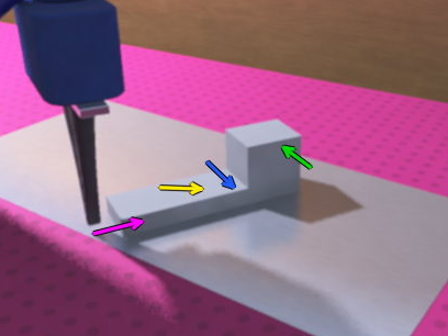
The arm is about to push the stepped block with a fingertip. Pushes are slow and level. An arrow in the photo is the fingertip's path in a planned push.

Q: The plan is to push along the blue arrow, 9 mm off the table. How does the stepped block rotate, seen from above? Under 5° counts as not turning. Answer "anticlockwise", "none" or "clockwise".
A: none
